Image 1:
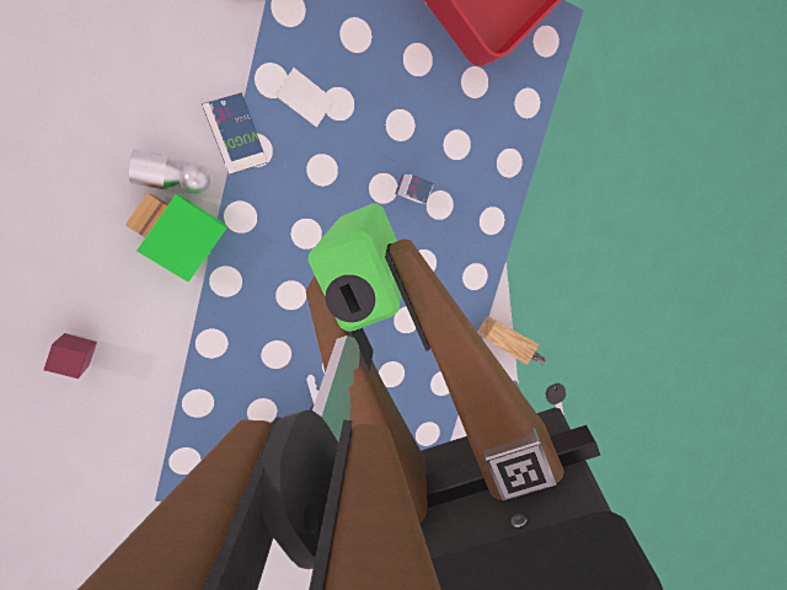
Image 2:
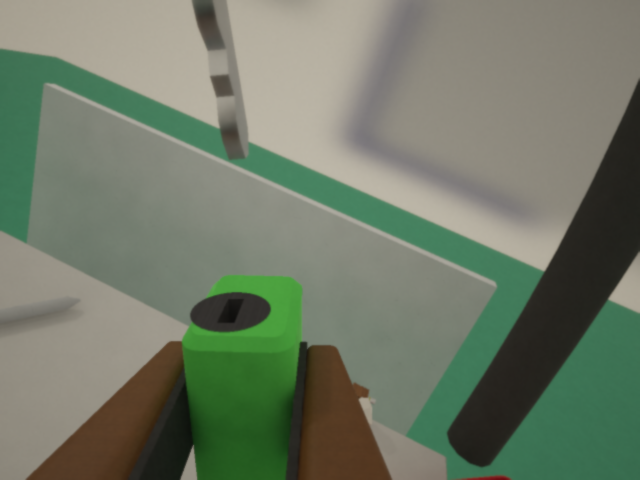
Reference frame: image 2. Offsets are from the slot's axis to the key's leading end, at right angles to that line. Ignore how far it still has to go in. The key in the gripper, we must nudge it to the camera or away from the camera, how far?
Away from the camera, 3.2 mm.
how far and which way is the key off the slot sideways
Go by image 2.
2.5 mm right
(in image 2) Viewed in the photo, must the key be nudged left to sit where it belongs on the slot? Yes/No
Yes
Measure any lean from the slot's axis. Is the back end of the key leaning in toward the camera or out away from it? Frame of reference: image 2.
toward
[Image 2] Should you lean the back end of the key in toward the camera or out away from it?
away
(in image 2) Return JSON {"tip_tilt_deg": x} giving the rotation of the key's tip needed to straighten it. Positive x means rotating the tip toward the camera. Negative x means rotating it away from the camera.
{"tip_tilt_deg": 6}
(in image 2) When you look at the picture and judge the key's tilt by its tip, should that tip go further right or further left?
The tip should go further left.
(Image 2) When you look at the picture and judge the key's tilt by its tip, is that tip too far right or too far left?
The tip is too far right.
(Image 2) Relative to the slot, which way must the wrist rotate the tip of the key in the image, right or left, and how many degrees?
Left, 8 degrees
